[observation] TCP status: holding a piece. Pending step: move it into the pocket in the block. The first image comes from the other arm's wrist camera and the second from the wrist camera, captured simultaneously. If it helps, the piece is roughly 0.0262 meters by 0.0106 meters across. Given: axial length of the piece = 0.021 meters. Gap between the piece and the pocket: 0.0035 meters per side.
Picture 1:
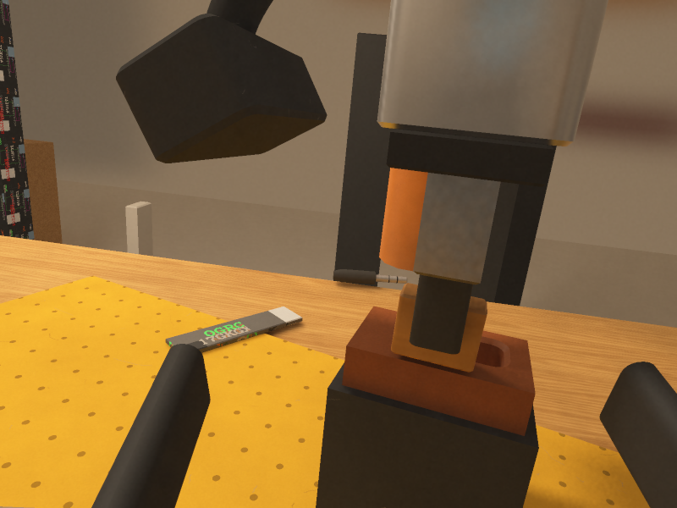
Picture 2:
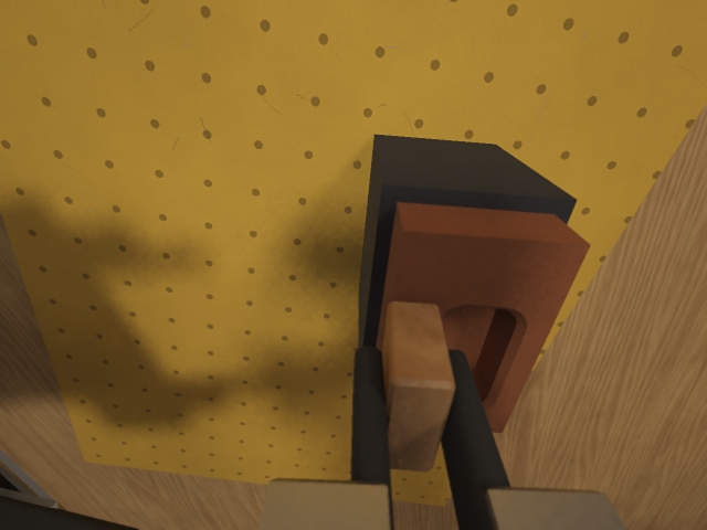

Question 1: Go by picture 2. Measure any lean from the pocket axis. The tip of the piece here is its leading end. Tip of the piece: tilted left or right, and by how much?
Right by 3°

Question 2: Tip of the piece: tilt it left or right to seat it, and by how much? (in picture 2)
Left by 3°

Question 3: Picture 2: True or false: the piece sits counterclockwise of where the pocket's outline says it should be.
True.

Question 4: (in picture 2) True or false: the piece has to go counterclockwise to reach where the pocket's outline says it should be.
False.

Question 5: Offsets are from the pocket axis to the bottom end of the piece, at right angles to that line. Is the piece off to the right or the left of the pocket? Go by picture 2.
It's off to the left.

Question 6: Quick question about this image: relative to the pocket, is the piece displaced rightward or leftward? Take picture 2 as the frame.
It's displaced leftward.

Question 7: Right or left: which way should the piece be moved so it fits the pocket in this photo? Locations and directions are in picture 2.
right

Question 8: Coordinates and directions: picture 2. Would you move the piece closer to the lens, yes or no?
No

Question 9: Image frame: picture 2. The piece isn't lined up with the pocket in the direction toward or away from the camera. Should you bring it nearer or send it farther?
Farther

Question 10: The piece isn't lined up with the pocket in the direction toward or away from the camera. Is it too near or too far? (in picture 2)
Too near
